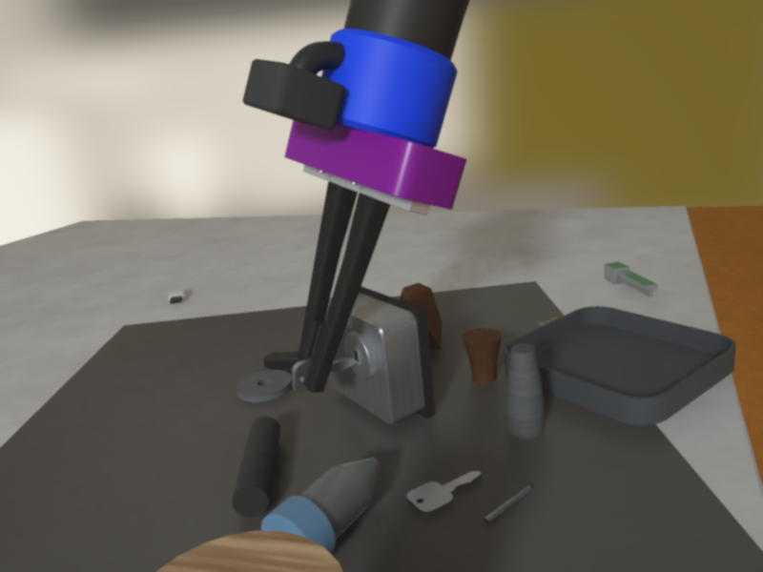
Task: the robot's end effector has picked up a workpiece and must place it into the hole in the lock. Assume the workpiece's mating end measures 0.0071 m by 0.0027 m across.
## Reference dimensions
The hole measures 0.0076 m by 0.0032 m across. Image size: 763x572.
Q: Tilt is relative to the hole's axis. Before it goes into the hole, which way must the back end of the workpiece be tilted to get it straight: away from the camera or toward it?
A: The back end must be tilted 3° away from the camera.
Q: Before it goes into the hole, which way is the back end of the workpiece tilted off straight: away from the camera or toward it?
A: The back end is tilted 3° toward the camera.
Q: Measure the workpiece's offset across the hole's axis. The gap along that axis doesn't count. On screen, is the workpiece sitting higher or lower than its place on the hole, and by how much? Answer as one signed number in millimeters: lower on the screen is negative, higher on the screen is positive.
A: -3 mm
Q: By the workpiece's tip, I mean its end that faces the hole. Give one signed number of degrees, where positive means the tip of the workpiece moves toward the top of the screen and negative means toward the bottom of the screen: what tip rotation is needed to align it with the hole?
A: 3
